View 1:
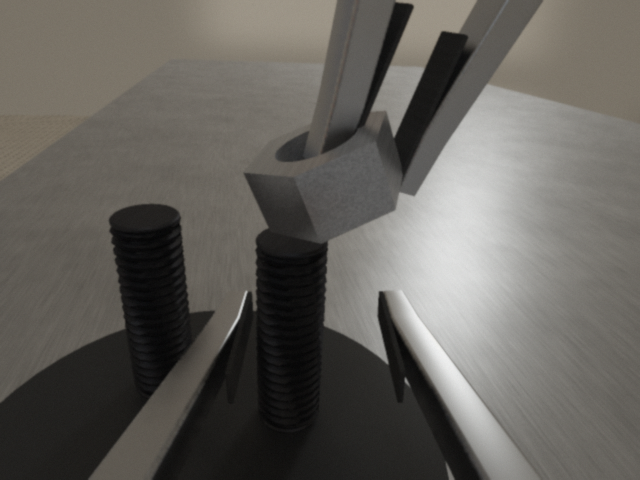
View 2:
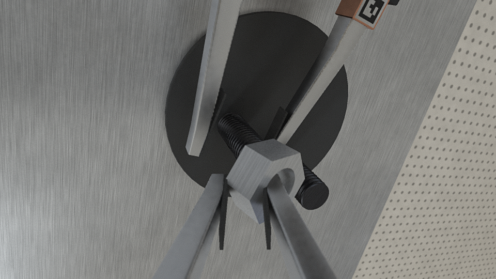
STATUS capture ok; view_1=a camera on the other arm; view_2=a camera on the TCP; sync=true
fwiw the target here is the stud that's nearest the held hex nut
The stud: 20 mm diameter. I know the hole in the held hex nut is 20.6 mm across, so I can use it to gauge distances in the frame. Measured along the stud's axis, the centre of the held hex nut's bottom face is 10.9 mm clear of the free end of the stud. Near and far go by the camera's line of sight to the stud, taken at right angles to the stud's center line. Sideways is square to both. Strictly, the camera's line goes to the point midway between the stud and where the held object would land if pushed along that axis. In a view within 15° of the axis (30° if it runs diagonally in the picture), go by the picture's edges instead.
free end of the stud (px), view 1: (292, 238)
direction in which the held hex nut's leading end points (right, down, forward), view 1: [0.33, 0.81, 0.48]
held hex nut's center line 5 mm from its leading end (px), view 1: (331, 185)
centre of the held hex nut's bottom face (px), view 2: (254, 171)
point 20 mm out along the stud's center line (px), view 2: (280, 187)
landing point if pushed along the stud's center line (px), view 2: (246, 161)

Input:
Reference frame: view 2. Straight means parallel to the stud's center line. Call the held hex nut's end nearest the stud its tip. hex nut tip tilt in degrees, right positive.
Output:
-16

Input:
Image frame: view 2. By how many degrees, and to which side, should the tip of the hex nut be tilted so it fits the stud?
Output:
16° to the right

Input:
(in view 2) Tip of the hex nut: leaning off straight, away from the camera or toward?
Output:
Toward

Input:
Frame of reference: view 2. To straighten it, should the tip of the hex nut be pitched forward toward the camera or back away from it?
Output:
The tip should be pitched back away from the camera.

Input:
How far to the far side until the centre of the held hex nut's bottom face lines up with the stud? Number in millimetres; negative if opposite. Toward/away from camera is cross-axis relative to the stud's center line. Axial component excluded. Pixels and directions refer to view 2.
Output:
10

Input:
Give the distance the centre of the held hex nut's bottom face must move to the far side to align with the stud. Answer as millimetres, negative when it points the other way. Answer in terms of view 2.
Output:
10
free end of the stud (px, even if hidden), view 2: (264, 167)
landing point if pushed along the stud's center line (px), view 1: (335, 241)
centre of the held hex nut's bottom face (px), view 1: (337, 202)
